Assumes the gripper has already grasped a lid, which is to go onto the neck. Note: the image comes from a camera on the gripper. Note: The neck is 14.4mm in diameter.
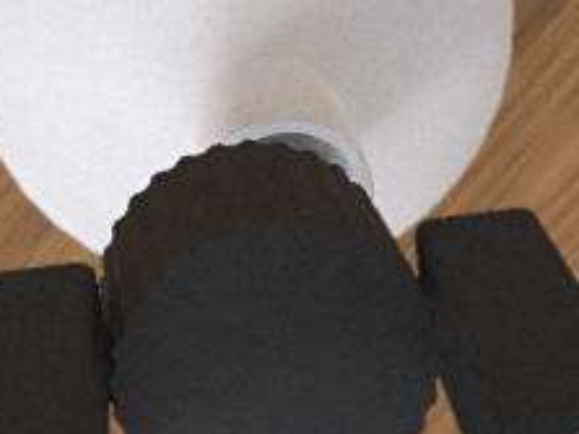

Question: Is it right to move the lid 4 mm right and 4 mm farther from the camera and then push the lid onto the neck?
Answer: No. Swing the lid's tail end 3.7° left, pivoting on its leading end. Then make that move, and guide it straight on.
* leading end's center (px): x=246, y=276
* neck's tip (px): x=287, y=198
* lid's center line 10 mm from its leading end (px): x=273, y=361
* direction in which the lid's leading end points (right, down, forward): [-0.09, -0.24, 0.97]
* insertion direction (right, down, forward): [-0.03, -0.25, 0.97]
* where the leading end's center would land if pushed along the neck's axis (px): x=224, y=166
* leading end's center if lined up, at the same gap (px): x=321, y=313
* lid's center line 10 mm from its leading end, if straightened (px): x=263, y=362
